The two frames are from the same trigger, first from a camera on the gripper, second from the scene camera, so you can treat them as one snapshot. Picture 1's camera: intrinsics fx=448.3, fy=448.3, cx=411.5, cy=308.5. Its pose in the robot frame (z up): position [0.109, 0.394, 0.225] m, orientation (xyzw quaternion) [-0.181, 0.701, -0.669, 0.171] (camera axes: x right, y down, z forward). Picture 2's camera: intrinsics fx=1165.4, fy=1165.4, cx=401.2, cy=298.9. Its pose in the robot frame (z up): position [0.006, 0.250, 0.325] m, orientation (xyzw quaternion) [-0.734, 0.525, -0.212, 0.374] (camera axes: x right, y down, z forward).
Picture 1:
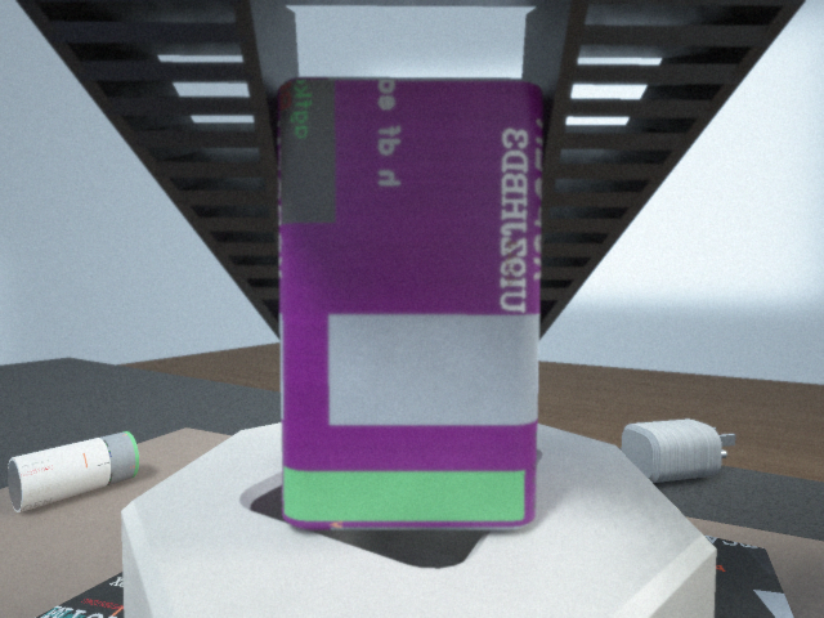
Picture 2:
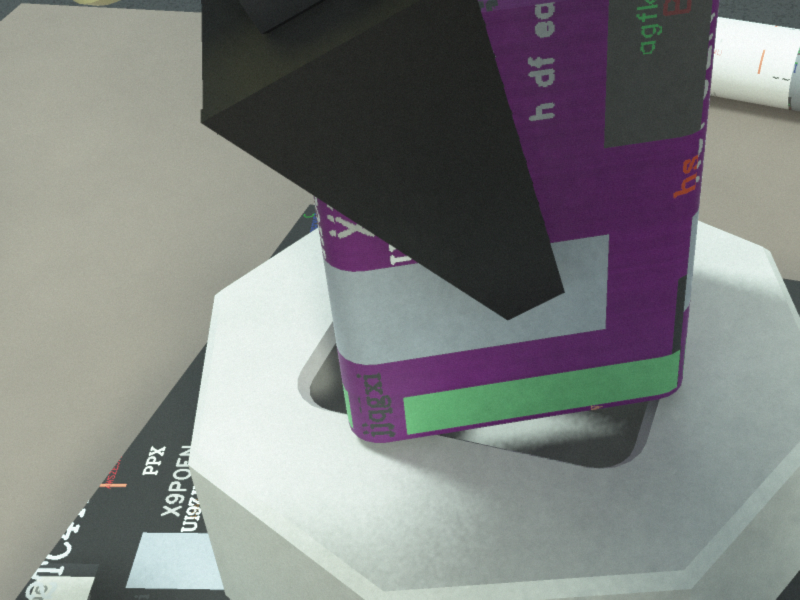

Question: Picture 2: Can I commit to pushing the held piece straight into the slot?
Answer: No. Roll the held piece 29.1 degrees clockwise, as seen from its top. Then slide it straight in.
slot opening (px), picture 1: (408, 470)
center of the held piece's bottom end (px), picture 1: (409, 465)
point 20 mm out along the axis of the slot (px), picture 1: (409, 386)
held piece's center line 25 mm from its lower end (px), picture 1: (409, 360)
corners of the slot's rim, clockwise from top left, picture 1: (235, 498), (389, 422), (539, 448), (449, 570)
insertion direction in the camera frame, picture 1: [0.00, 1.00, 0.05]
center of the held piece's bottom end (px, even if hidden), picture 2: (496, 336)
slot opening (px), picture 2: (495, 341)
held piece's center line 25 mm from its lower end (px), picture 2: (491, 227)
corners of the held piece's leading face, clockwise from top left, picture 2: (333, 286), (612, 244), (684, 395), (358, 447)
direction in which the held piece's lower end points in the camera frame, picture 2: [0.08, 0.77, 0.63]
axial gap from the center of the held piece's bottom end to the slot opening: 1 mm
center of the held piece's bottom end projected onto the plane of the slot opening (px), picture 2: (496, 341)
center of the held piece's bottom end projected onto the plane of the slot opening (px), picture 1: (409, 469)
